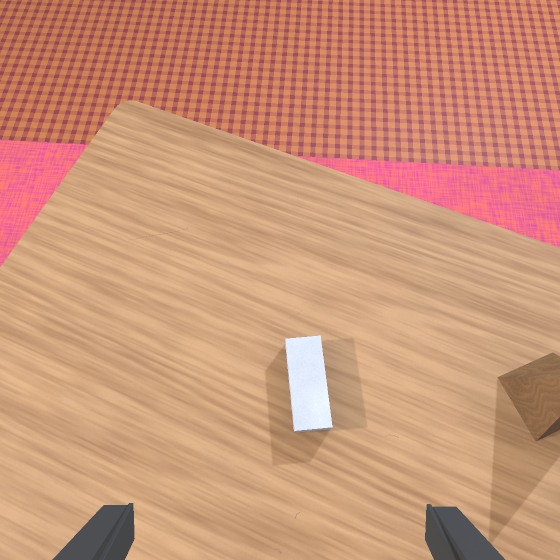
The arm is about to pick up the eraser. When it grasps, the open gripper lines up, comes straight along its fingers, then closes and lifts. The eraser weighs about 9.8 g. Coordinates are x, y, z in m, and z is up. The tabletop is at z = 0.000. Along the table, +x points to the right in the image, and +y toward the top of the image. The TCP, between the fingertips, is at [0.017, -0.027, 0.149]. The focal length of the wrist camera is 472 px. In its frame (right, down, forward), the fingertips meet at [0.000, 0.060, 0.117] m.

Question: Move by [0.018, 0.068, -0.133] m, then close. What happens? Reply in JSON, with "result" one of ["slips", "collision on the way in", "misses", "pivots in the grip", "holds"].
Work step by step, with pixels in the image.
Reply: Open fingertips: [247, 366] and [375, 366]
Their height above the table: 0.016 m
Way in: clear.
Between the pads: nothing. They close 0.003 m short of it.
Answer: {"result": "misses"}

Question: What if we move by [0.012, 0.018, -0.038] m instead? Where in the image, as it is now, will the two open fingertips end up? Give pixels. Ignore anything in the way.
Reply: [209, 450] and [424, 451]
